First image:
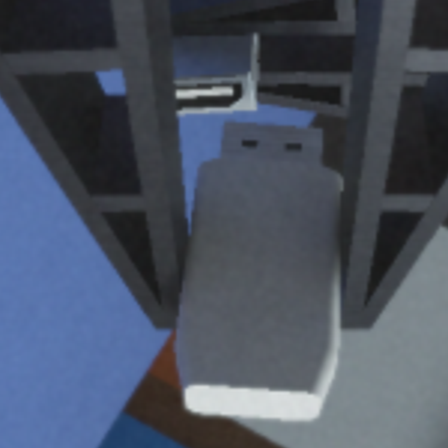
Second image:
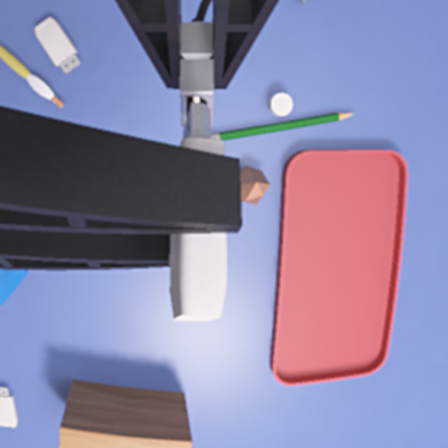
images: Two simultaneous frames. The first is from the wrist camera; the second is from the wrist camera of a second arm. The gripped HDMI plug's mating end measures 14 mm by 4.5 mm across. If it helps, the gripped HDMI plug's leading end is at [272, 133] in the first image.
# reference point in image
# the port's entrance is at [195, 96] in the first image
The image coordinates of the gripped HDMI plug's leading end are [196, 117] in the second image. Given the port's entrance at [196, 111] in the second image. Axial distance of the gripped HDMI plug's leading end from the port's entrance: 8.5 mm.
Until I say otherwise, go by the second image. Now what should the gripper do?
Twist the gripped HDMI plug 9° counterclockwise, as seen from its rear end. Shift the gripped HDMI plug 0.012 m away from the camera. Then slide it straight in.
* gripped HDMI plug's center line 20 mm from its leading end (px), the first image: [264, 245]
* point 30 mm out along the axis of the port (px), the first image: [179, 258]
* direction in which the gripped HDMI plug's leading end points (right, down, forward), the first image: [0.05, -0.86, 0.51]
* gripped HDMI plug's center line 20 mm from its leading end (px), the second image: [196, 204]
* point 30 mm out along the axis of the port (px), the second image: [196, 226]
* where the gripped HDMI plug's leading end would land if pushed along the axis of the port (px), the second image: [197, 85]
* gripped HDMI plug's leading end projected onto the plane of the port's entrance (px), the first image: [273, 92]

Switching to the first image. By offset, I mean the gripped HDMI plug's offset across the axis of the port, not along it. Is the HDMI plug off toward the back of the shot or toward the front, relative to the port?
Toward the front
